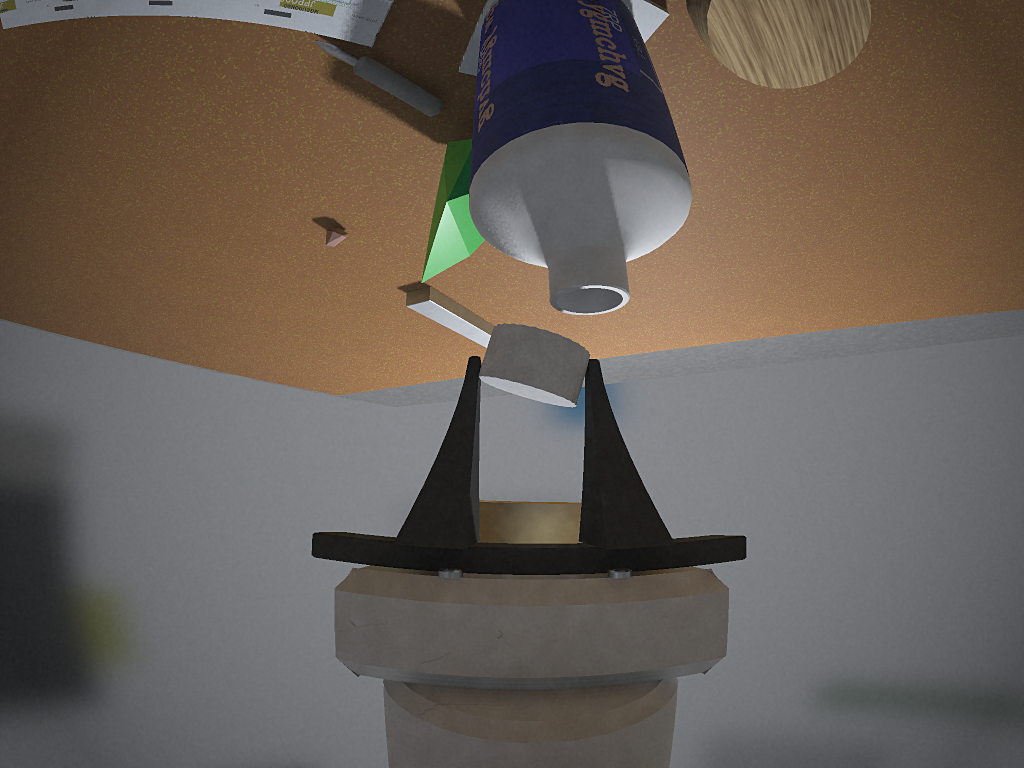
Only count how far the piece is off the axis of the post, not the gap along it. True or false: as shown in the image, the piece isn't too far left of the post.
False
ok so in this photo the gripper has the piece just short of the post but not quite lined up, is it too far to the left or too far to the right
too far to the left
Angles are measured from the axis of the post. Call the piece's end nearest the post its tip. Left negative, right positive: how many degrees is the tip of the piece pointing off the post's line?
18°
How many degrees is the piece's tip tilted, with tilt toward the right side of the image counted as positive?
18°
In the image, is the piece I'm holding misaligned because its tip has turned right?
Yes
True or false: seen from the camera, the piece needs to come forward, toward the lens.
True
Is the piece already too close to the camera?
No
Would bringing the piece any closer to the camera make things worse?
No
